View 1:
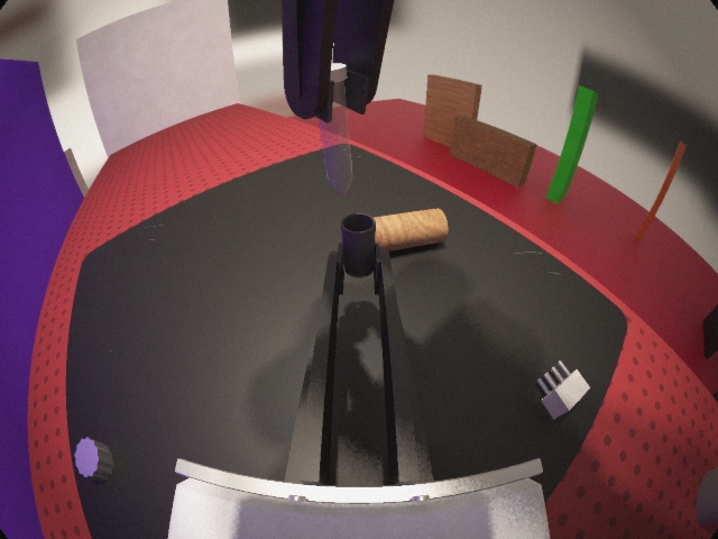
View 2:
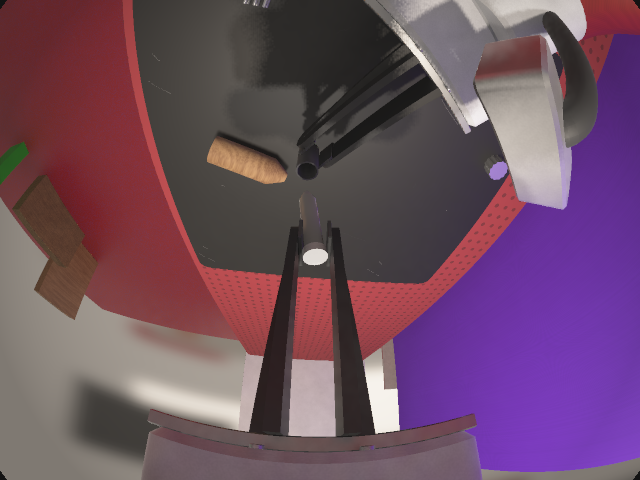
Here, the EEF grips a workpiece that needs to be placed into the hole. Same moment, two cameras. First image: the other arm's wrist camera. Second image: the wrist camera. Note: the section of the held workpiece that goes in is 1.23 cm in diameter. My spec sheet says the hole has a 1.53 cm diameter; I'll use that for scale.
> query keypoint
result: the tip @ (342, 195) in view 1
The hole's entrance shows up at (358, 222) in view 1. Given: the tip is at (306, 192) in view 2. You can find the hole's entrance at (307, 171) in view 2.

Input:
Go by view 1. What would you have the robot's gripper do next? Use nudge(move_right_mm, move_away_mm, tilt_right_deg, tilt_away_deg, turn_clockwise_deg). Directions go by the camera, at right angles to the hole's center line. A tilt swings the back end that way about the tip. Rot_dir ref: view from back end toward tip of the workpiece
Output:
nudge(7.4, -9.1, 3, 9, 0)
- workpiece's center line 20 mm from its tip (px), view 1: (338, 162)
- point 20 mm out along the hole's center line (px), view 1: (357, 188)
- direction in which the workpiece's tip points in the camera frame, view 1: [0.06, 0.59, 0.81]
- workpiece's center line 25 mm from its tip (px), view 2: (309, 212)
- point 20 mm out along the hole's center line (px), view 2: (305, 187)
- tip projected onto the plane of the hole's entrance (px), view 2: (307, 183)
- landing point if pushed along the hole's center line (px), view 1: (343, 213)
